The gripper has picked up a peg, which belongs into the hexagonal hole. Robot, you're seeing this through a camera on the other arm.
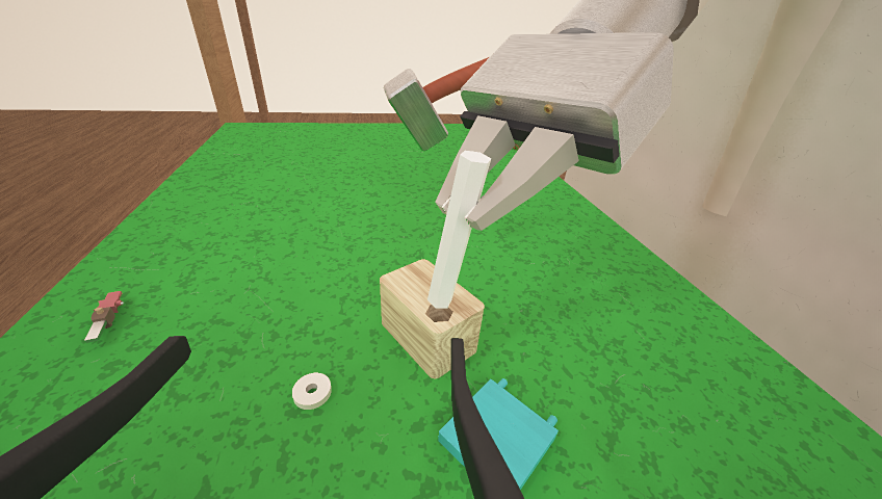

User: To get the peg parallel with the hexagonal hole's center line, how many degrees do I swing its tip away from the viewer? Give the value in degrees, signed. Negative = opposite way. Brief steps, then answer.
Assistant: If it were straight, the peg would be seen about 48° from end-on
It's seen about 47° from end-on
Its upper end leans 48 - 47 = 1° toward the viewer, so its tip points away from the viewer
Answer: -1
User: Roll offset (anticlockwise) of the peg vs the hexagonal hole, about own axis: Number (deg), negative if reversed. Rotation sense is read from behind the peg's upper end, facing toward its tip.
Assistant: 0
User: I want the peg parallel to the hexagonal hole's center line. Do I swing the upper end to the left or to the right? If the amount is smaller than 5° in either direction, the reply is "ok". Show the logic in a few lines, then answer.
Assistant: Tip at (439, 300)
50 mm back along its center line: (455, 237)
If it were straight, that would be at (444, 235)
The difference has a component of 11.1 px to the right
At about 1.73 px/mm, that's 11.1 / 1.73 = 6.4 mm
Its upper end leans asin(6.4 / 50) = 7° that way, so its tip points to the left
Answer: left
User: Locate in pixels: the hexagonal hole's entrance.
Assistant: (439, 312)
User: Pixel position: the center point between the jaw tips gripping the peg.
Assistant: (456, 217)
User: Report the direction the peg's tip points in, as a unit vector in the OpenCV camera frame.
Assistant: [-0.19, 0.80, 0.57]
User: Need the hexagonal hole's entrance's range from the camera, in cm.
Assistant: 23.9 cm
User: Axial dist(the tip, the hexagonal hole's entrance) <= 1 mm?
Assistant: no
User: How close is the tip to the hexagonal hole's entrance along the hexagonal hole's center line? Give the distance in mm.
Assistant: 8.8 mm
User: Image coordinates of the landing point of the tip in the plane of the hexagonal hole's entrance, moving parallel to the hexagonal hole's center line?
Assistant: (438, 310)
